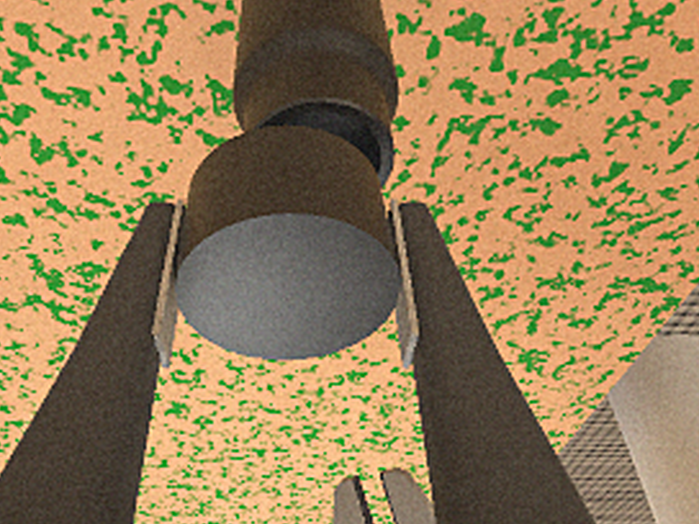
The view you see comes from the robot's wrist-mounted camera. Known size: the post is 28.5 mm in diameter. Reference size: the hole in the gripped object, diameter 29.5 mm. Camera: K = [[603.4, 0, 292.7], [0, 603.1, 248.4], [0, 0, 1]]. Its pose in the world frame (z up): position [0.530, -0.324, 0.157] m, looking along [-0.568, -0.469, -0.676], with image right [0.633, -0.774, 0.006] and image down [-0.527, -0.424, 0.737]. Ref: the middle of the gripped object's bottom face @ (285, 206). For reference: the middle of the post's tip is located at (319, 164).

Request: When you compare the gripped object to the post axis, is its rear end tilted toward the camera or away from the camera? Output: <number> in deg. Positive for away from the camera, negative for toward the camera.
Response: -2
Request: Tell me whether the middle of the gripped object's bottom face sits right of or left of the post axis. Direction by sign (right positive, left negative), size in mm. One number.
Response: -6.4
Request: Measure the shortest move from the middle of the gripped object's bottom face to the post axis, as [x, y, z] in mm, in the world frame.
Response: [5.0, -4.1, 0.0]
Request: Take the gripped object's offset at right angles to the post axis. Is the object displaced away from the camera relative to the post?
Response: Yes
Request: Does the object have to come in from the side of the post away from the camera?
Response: Yes
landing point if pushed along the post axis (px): (285, 169)
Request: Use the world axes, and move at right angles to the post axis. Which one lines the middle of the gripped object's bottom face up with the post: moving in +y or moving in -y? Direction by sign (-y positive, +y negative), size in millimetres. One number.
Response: 4.1
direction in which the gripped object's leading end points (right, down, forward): [-0.03, -0.71, 0.70]
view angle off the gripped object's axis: 42°
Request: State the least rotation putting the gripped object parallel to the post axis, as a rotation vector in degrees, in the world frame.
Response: [0, -2, 0]
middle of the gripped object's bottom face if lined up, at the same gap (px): (321, 200)
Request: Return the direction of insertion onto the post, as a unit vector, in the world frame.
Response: [0.00, 0.00, -1.00]
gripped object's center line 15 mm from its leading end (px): (287, 268)
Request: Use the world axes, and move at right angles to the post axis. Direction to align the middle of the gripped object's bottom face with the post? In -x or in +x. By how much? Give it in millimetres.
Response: +x, 5.0 mm
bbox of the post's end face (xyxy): [246, 102, 392, 216]
